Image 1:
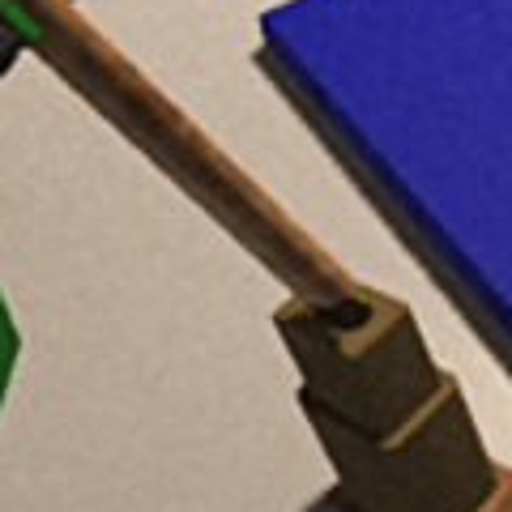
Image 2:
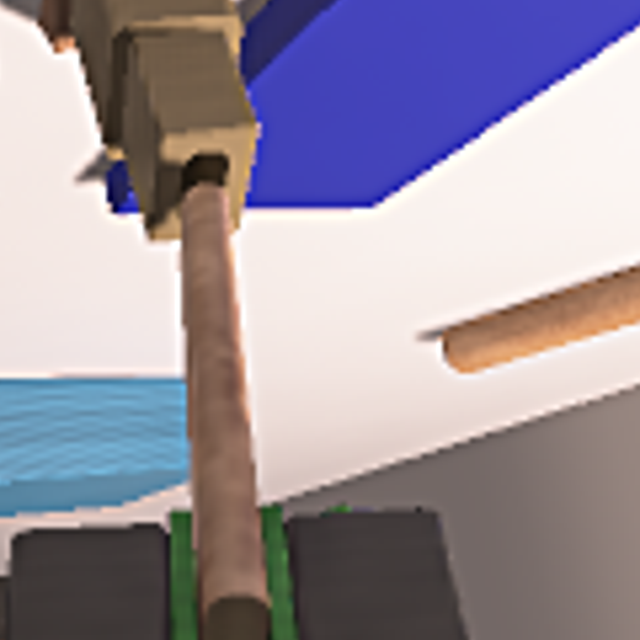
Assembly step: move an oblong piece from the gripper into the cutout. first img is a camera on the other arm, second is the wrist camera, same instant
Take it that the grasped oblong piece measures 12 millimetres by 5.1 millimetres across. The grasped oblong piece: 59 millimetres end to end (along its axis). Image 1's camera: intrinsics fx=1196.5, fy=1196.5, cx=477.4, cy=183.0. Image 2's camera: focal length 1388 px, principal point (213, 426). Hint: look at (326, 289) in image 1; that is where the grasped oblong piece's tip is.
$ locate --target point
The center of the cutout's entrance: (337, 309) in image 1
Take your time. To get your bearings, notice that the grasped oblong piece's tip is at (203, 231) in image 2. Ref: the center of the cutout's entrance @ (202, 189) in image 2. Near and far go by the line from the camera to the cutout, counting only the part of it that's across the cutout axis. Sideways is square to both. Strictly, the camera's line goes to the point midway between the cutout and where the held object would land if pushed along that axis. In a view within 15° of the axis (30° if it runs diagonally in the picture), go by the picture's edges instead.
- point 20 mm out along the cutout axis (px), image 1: (282, 191)
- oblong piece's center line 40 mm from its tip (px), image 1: (95, 70)
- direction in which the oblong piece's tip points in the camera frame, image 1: [0.61, 0.67, 0.43]
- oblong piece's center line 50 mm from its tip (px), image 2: (227, 561)
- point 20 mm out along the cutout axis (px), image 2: (247, 333)
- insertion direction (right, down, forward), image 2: [-0.24, -0.84, 0.49]
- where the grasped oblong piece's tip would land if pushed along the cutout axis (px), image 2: (193, 198)
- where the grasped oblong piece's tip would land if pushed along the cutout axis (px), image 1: (339, 316)

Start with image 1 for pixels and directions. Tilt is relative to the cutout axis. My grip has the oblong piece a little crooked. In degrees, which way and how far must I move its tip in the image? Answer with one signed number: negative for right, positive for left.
19°

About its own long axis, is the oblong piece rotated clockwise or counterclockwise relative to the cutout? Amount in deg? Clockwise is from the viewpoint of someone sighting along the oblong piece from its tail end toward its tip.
0°

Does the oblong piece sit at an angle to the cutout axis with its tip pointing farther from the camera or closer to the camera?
closer

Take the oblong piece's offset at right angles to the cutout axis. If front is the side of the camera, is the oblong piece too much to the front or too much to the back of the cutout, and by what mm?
Too much to the front, 1.6 mm.

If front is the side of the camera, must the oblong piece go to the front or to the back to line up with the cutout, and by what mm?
To the back, 1.6 mm.
